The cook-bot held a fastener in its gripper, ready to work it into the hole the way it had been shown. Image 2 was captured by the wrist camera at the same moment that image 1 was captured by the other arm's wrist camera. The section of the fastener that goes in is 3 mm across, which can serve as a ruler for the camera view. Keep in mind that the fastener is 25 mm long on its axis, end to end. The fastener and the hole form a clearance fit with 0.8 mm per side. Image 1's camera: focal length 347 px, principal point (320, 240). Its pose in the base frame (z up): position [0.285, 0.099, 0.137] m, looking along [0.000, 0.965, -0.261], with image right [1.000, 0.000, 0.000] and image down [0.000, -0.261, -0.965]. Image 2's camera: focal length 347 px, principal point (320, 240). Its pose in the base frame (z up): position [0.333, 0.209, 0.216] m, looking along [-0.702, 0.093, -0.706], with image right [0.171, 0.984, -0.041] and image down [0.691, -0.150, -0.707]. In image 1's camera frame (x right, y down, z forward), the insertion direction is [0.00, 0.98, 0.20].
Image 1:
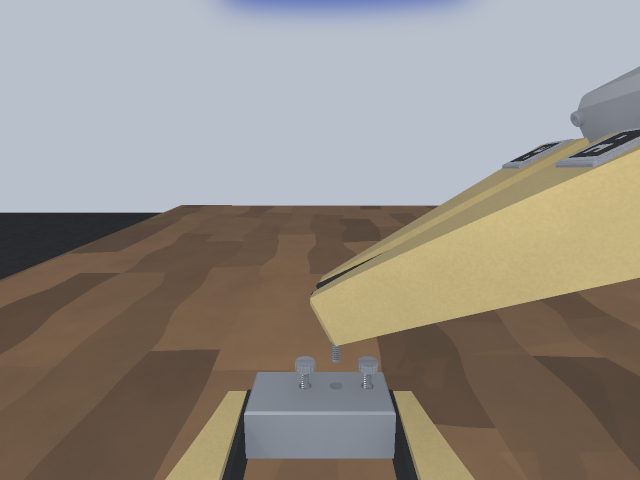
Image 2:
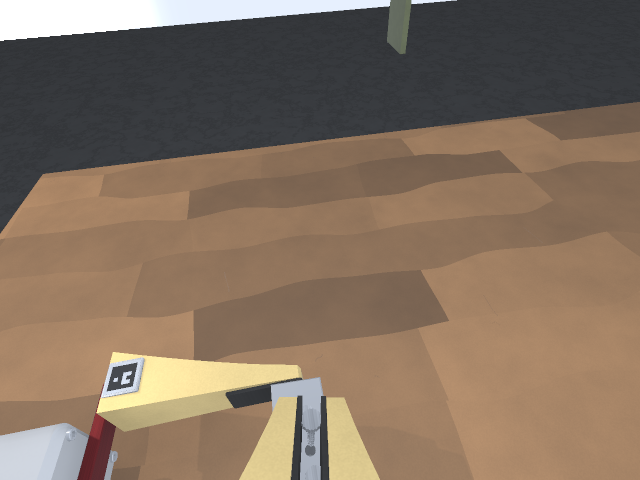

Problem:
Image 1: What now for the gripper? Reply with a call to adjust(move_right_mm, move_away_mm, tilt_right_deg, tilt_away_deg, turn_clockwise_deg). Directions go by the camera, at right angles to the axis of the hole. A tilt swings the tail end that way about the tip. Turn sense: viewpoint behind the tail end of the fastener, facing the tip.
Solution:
adjust(0.2, -0.2, 1, 0, 0)
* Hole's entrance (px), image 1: (336, 385)
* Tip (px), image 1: (336, 360)
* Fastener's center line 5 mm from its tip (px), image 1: (336, 347)
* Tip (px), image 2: (311, 442)
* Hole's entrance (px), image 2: (310, 450)
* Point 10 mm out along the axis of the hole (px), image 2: (310, 442)
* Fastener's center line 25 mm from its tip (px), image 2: (311, 419)
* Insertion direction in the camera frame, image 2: [-0.02, 0.72, 0.70]
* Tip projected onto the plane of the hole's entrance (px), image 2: (310, 449)
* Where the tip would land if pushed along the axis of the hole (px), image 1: (335, 385)
